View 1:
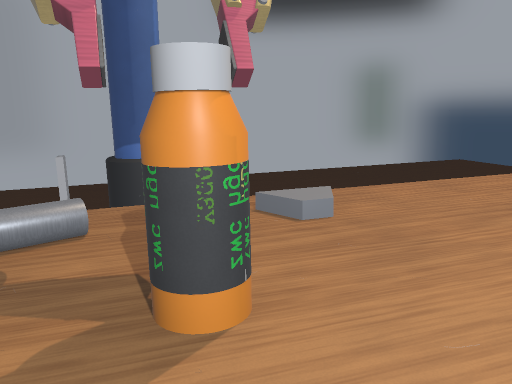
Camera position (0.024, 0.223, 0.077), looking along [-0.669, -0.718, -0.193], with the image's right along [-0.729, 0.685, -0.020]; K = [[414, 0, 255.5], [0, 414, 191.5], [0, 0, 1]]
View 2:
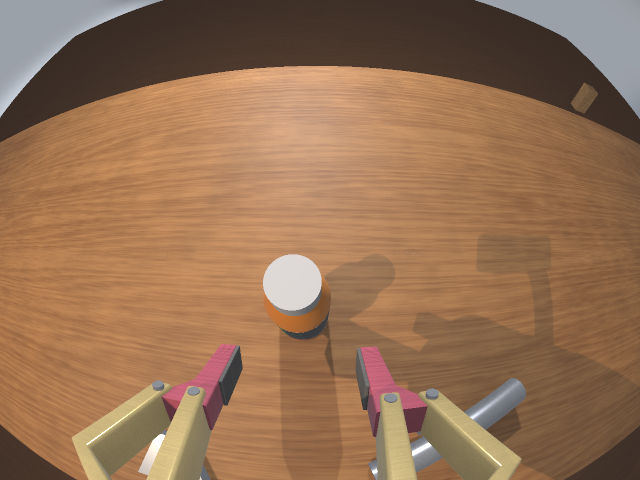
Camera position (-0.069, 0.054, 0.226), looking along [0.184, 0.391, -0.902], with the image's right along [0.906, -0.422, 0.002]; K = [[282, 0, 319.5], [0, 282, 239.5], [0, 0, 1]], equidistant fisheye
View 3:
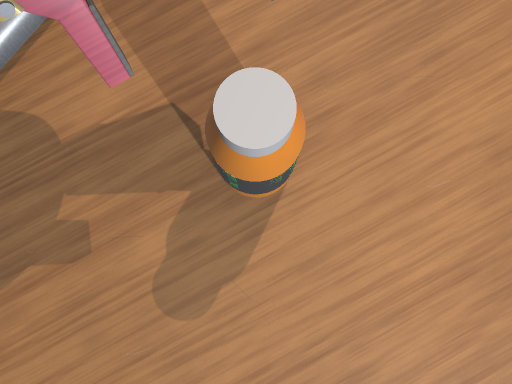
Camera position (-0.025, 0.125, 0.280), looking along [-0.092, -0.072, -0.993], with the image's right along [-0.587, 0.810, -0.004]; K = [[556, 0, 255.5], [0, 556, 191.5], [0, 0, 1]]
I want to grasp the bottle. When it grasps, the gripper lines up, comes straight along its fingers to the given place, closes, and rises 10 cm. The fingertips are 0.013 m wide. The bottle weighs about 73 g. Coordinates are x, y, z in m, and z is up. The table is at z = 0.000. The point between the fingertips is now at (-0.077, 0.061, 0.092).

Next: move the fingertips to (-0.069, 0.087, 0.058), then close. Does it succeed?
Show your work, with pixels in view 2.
Open fingertips: (252, 315) and (341, 317)
Their height above the table: 0.058 m
Way in: clear.
The fingers overlap it by 0.020 m from their tips.
Width at the pads: 0.036 m
Once gripped, the pads press on it about 15° from head-on.
Weight: about 73 g
Center of mass: (299, 305)
The pads can hold that.
Answer: Yes.

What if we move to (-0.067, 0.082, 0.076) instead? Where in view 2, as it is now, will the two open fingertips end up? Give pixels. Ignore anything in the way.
(251, 317) and (351, 318)

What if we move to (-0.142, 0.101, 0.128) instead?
(76, 309) and (165, 324)

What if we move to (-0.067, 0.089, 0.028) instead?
(262, 319) and (339, 320)
